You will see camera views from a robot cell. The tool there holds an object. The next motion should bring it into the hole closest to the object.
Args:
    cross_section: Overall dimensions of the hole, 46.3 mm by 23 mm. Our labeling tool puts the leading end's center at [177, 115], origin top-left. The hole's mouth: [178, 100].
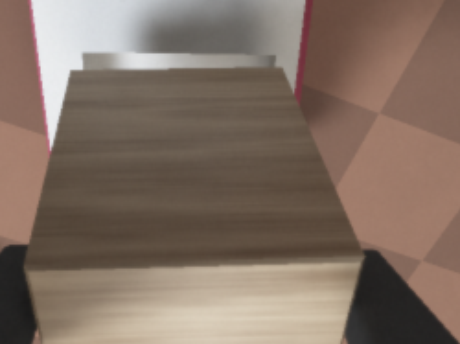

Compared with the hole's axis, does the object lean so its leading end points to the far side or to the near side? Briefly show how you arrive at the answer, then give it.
Leading end at [177, 115]
50 mm back along its center line: [188, 251]
If it were straight, that would be at [168, 232]
The difference has a component of 19.0 px to the far side
At about 5.14 px/mm, that's 19.0 / 5.14 = 3.7 mm
Its rear end leans asin(3.7 / 50) = 4° that way, so its leading end points to the near side
Answer: Near side

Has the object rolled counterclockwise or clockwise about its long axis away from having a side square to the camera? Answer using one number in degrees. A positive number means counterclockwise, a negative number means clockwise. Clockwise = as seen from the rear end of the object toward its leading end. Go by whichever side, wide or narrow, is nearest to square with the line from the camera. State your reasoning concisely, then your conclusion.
Across its leading end, its midline runs from [78, 116] to [273, 113]
Square to the camera, that would run from [80, 124] to [274, 106]
So it's rolled about 4° clockwise
Answer: -4

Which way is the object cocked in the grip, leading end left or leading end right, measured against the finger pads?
Left

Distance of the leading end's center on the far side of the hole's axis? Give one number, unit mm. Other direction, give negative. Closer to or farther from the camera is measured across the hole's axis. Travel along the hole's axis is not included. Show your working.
Leading end at [177, 115], hole at [178, 100]
Gap along the axis ≈ 14.7 mm
Pushed straight in, it lands at [178, 92]
Its miss has a component of 7.9 px to the near side
Scale that way ≈ 3.95 px/mm
Offset = 7.9 / 3.95 = 2.0 mm
Answer: -2.0

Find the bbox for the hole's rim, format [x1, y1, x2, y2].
[81, 51, 276, 145]

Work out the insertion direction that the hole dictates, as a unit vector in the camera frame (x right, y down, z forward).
[0.02, -0.59, 0.81]

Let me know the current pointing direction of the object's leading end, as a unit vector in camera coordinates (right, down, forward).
[-0.05, -0.65, 0.76]

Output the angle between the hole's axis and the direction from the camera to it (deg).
20
